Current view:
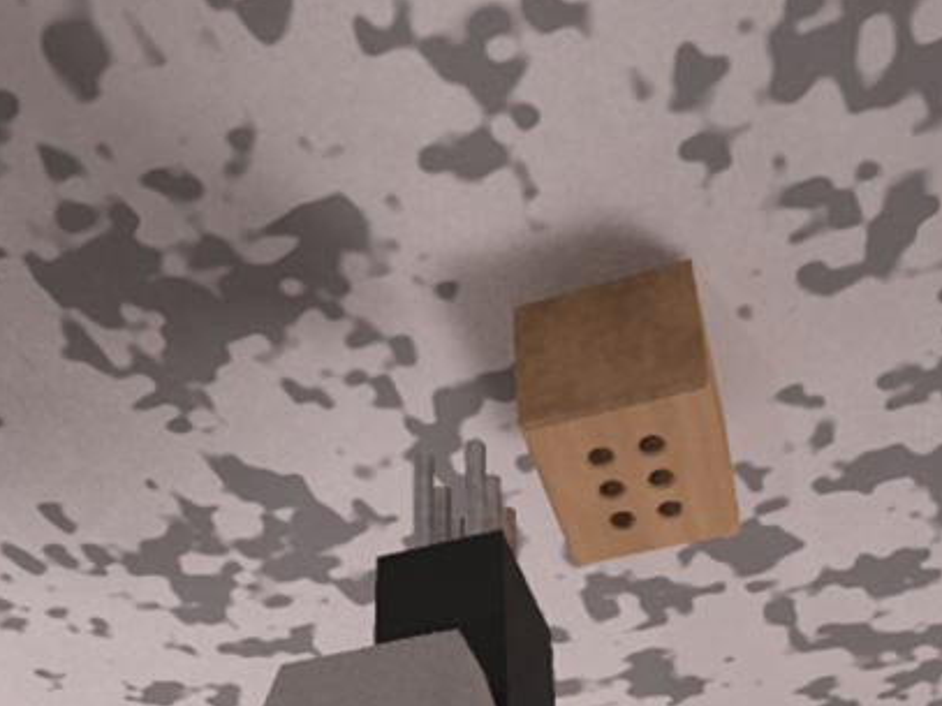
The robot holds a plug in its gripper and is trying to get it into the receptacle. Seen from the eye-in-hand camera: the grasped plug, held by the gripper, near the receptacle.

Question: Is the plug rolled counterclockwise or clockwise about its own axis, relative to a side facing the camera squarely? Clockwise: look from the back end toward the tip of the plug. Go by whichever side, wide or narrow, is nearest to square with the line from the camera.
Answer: counterclockwise
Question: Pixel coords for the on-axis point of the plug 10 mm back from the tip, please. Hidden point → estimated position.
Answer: [468, 608]
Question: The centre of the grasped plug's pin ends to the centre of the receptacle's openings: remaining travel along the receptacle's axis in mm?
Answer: 2 mm
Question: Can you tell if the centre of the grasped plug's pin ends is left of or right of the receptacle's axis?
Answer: left
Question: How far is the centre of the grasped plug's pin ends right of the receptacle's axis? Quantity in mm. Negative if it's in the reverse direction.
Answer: -12
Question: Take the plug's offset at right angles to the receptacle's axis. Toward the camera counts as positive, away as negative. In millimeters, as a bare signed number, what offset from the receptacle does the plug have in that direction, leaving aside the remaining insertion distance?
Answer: 4
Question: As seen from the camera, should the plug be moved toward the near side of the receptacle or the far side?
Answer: far
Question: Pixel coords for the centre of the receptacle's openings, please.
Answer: [636, 485]
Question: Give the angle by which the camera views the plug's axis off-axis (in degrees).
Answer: 49 deg
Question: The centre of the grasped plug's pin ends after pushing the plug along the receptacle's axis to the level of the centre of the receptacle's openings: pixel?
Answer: [465, 459]
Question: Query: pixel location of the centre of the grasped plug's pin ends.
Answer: [466, 486]
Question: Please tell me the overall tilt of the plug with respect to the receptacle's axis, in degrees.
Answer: 0 deg
